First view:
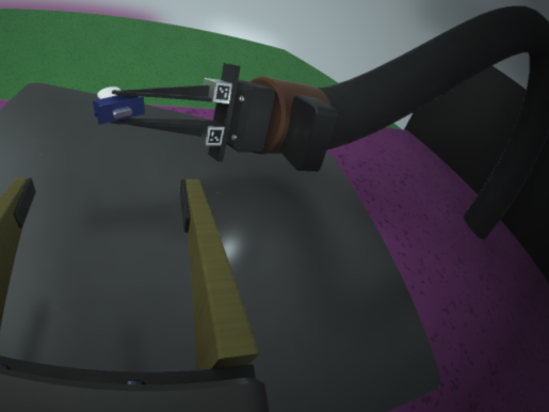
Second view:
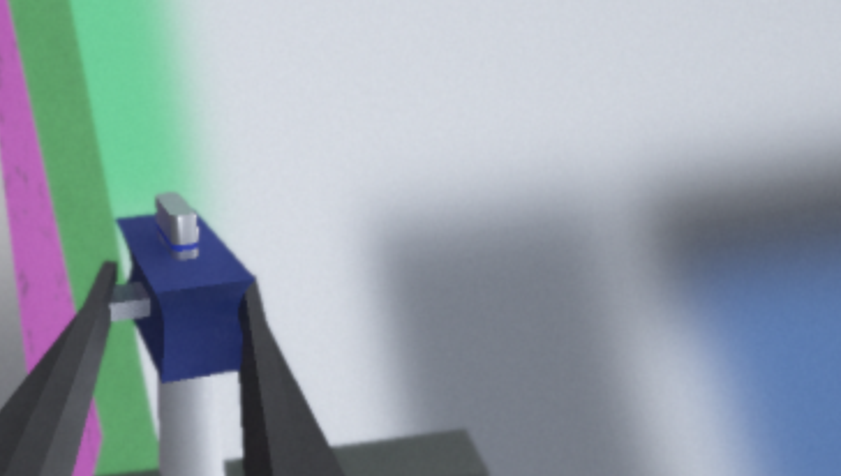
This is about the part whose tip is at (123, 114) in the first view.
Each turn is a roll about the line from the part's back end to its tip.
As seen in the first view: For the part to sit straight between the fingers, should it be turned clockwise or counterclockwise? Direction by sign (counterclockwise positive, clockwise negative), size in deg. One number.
-15
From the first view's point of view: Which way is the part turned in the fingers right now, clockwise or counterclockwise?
Counterclockwise
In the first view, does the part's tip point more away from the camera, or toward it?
Toward
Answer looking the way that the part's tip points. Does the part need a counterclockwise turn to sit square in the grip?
Yes
